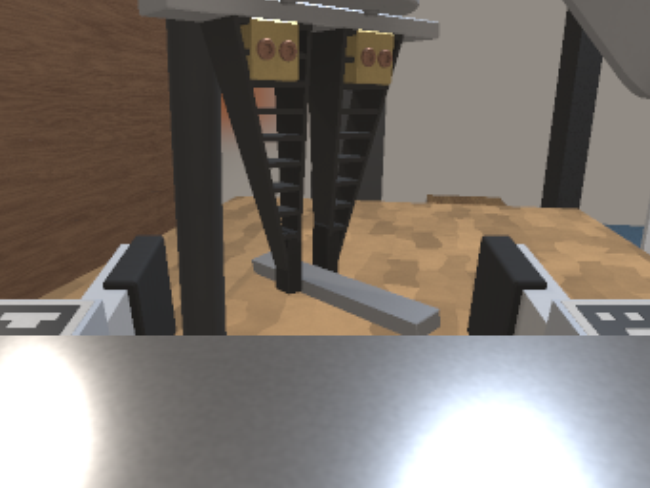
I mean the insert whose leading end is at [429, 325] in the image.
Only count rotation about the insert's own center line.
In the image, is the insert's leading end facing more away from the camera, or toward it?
toward
